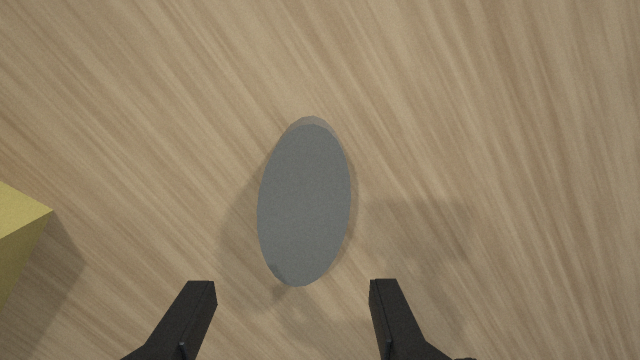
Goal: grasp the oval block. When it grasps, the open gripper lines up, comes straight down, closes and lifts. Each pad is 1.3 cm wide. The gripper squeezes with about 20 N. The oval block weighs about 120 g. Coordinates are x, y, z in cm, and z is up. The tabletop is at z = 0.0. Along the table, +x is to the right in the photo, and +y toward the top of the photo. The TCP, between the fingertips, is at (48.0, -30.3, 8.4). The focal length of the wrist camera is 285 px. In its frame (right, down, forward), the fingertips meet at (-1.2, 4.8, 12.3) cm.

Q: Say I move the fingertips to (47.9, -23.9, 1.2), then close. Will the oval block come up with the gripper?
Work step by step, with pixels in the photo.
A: Open fingertips: (239, 116) and (353, 115)
Their height above the table: 1.2 cm
Way in: clear.
The fingers overlap it by 1.6 cm from their tips.
They meet a corner or a slope.
That's too steep for friction to hold.
Answer: No.

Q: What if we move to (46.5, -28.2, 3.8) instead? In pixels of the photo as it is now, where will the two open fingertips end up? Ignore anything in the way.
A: (211, 201) and (330, 200)

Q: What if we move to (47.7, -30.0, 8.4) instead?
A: (209, 287) and (363, 285)

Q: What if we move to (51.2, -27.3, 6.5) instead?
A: (293, 210) and (437, 209)
